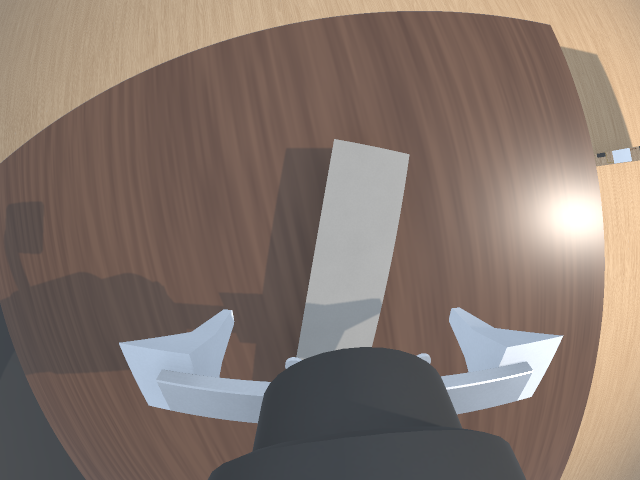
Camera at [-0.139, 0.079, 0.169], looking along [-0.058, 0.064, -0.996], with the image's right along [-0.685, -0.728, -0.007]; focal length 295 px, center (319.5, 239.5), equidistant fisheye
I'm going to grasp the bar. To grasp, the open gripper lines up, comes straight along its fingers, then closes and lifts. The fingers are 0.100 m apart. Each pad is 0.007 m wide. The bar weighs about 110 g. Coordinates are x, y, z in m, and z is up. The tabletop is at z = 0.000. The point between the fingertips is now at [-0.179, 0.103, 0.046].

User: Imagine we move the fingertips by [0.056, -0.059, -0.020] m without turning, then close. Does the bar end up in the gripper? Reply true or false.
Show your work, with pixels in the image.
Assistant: Open fingertips: [251, 142] and [446, 147]
Their height above the table: 0.026 m
Way in: clear.
Between the pads: nothing. They close 0.004 m short of it.
Answer: false

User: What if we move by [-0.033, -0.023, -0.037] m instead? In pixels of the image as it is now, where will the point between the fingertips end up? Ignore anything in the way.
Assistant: [405, 308]

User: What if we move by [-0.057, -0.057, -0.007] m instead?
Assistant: [495, 310]

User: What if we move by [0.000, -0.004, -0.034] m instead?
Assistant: [344, 293]

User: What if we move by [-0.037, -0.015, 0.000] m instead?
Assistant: [419, 348]

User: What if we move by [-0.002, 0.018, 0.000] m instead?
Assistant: [317, 347]
